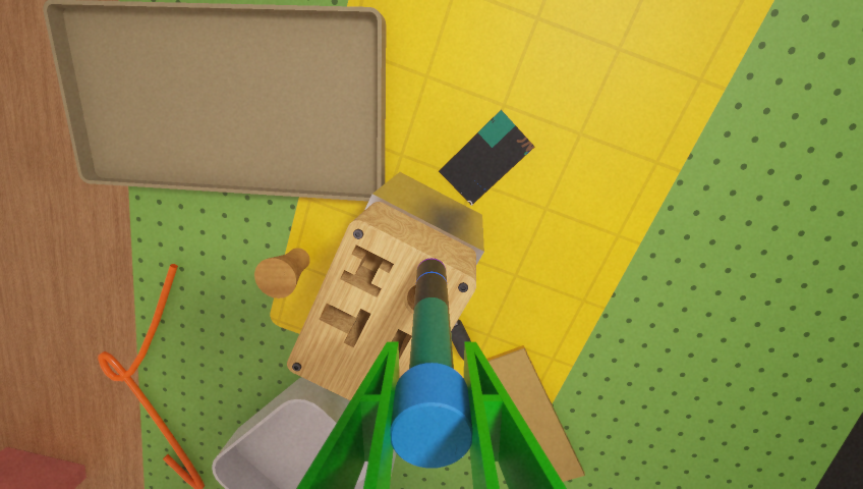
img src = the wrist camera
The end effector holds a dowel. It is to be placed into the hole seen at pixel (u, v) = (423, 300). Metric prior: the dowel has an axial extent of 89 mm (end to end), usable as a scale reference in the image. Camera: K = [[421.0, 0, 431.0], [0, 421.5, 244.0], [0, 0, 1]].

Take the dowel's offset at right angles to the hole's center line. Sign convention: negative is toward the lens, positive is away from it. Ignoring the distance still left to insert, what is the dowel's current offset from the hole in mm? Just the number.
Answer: -16.5

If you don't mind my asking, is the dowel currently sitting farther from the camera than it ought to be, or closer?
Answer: closer

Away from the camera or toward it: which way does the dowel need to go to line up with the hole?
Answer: away

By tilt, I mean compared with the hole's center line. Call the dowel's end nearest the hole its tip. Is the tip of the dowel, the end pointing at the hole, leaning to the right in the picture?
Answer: No

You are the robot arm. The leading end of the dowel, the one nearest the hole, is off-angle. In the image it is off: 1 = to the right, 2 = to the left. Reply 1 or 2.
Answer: 2
